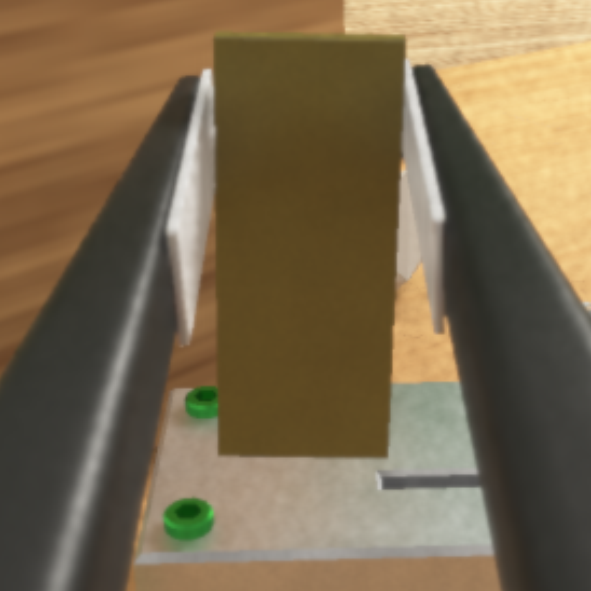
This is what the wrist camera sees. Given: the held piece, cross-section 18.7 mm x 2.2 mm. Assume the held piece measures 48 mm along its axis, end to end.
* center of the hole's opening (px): [463, 477]
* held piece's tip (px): [303, 452]
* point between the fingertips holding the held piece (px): [308, 110]
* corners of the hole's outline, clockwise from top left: [380, 472], [543, 468], [547, 482], [382, 486]
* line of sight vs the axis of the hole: 55°
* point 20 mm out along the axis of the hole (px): [465, 325]
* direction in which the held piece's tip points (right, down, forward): [-0.01, 0.94, 0.34]
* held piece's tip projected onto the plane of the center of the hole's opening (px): [305, 511]
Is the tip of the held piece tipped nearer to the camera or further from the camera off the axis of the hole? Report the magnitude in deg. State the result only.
0°
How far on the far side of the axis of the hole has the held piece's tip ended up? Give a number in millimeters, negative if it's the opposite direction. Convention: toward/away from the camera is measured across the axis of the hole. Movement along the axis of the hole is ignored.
-6.6
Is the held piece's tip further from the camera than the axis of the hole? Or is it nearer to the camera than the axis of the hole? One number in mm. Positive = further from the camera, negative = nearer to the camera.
-6.6
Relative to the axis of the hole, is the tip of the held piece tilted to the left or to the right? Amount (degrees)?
left, 3°
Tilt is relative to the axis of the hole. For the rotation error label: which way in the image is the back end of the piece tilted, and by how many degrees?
Right, 3°
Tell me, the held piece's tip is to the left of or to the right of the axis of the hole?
left
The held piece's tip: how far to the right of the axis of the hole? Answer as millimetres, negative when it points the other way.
-18.2
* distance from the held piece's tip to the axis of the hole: 19.3 mm
